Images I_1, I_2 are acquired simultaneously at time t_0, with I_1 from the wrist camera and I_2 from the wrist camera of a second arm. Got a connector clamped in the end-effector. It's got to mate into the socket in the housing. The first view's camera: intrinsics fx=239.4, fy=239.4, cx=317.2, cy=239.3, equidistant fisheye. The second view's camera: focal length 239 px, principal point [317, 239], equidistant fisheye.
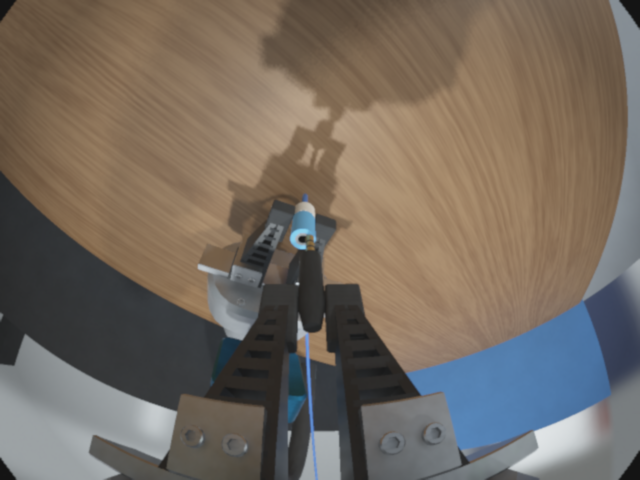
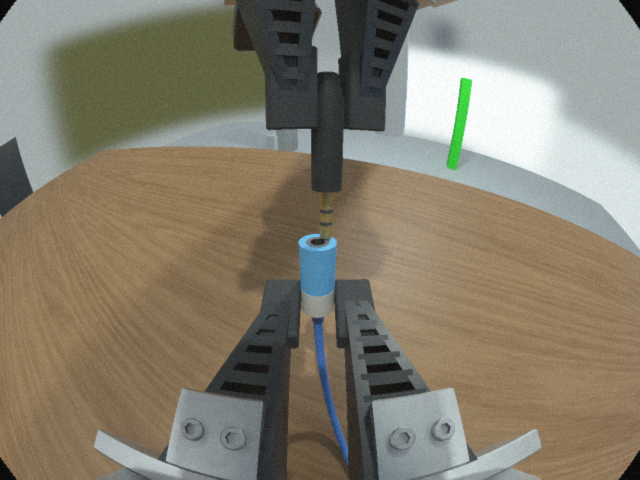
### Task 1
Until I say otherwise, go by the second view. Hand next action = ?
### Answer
Swing the connector's back end 2 degrees nearer to the camera, pivoting on its tip. Move the connector 2.3 mm to the left and 2.2 mm nearer to the camera. Then push it straight in.
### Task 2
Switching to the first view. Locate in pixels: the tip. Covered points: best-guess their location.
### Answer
[309, 237]
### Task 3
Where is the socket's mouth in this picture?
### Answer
[302, 239]
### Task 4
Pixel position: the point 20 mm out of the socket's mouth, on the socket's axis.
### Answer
[301, 272]
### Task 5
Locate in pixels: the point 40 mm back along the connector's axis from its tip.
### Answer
[311, 315]
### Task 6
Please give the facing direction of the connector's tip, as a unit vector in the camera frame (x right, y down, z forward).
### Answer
[-0.04, -0.57, 0.82]
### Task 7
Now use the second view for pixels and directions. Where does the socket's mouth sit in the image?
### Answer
[317, 241]
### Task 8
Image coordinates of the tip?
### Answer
[325, 238]
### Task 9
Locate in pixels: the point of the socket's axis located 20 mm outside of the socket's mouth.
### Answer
[317, 168]
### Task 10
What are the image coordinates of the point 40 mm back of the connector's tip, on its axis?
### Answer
[327, 90]
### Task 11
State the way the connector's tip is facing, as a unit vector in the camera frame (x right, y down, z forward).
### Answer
[0.00, 0.91, 0.41]
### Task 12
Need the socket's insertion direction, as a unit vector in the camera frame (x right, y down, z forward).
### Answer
[0.00, 0.90, 0.44]
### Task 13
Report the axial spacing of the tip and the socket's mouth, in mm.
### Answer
0.2 mm
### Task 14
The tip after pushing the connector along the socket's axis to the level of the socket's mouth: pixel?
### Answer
[325, 238]
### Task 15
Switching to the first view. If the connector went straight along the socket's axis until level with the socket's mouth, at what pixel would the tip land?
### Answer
[309, 237]
